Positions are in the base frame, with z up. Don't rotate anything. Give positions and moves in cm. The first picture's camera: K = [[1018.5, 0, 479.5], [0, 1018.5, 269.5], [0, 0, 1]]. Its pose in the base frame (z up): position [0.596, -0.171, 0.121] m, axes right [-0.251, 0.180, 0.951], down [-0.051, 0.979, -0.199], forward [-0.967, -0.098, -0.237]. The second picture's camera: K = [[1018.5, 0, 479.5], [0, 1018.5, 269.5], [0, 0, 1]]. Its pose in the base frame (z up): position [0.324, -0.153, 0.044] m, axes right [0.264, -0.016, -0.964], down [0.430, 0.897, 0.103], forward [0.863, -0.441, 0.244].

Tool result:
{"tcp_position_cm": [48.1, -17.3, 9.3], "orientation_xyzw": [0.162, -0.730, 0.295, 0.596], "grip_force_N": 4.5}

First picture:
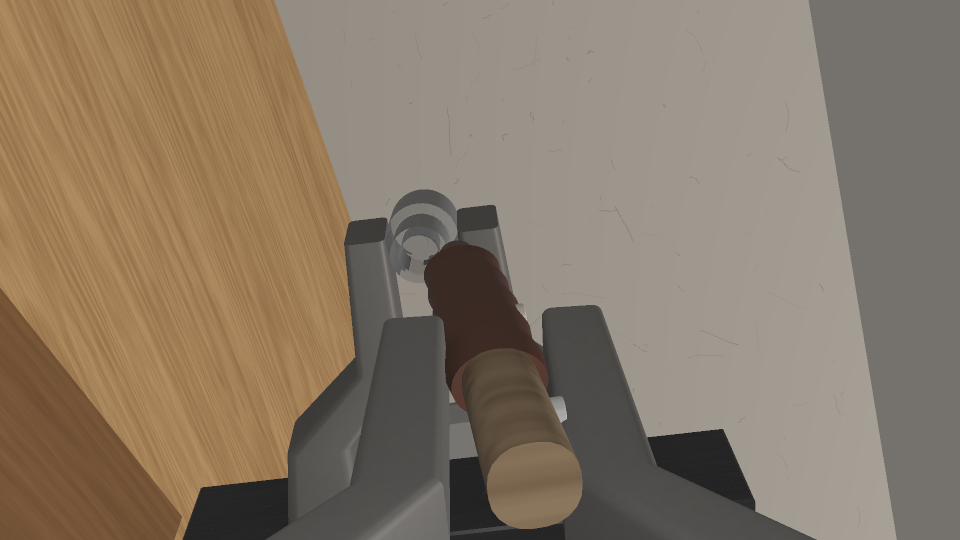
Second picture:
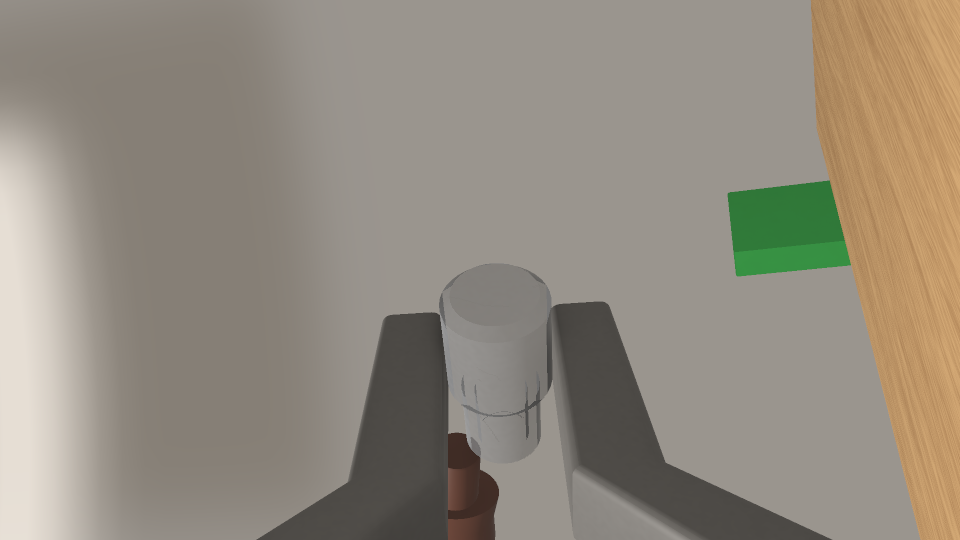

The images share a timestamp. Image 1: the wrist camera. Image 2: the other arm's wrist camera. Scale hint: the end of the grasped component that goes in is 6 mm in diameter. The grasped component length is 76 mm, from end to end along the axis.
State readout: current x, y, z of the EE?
[48.1, -17.3, 9.3]
